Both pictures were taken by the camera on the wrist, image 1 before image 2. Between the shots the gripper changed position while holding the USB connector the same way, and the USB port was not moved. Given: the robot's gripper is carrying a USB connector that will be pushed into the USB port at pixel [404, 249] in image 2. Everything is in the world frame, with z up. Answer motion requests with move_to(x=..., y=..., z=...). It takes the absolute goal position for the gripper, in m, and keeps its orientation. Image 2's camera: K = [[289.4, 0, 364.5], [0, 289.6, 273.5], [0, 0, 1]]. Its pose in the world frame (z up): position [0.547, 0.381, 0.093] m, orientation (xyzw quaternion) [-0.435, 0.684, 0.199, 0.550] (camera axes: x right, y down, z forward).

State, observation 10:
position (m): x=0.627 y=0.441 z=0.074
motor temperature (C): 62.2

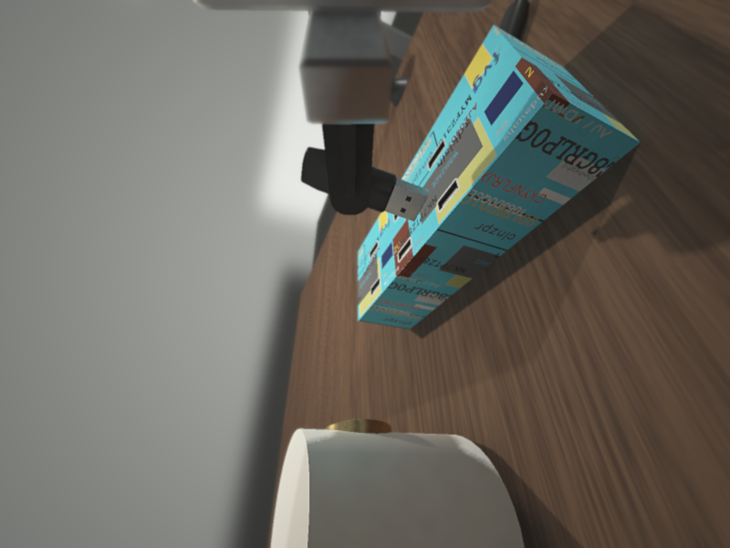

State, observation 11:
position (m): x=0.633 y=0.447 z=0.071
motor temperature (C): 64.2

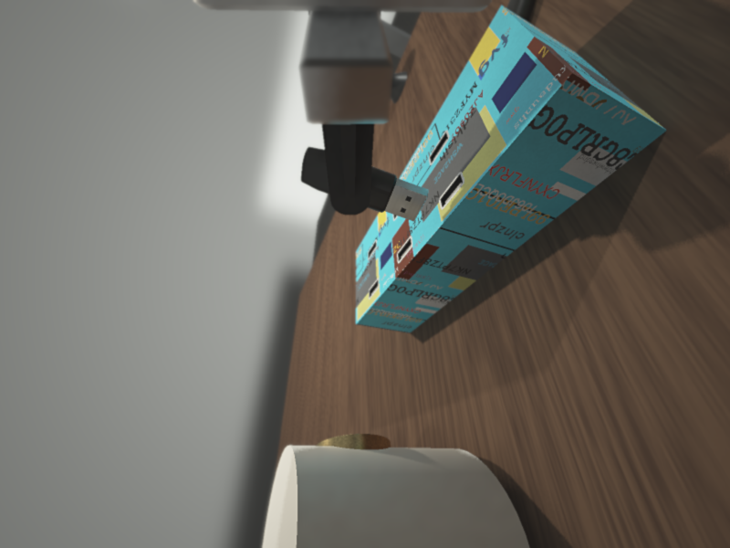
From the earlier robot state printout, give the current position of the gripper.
x=0.633 y=0.447 z=0.071

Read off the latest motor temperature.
64.2 C

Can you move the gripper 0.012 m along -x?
move_to(x=0.621, y=0.447, z=0.071)

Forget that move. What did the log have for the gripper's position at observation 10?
x=0.627 y=0.441 z=0.074

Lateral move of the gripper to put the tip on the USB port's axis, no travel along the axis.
move_to(x=0.638, y=0.476, z=0.071)
